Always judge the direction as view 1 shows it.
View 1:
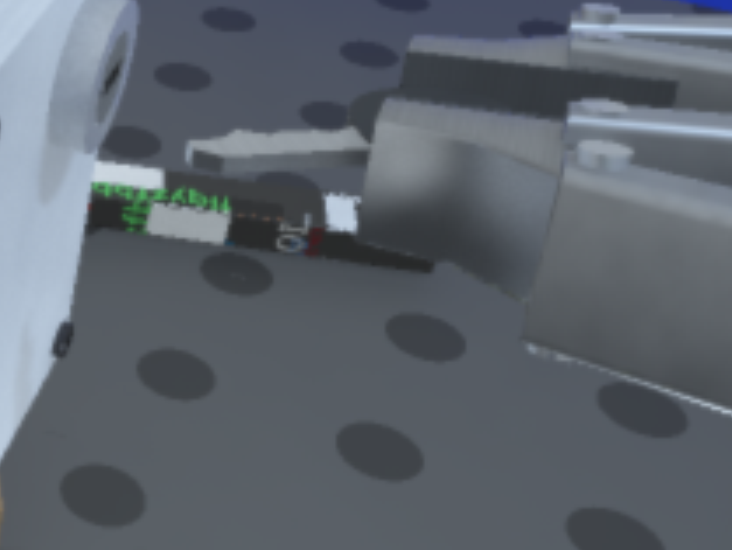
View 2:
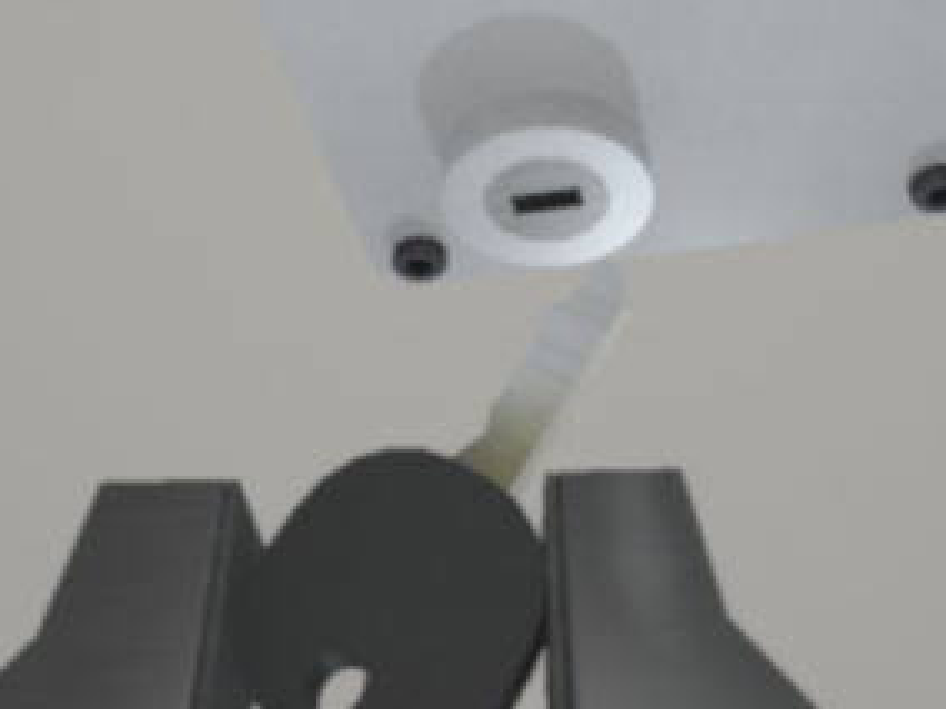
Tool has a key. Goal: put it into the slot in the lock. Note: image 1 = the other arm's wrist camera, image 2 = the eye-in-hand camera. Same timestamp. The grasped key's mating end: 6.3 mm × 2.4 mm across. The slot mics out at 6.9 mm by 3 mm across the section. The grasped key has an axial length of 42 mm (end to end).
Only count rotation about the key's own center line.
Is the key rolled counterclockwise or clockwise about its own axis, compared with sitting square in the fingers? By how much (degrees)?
clockwise, 11°
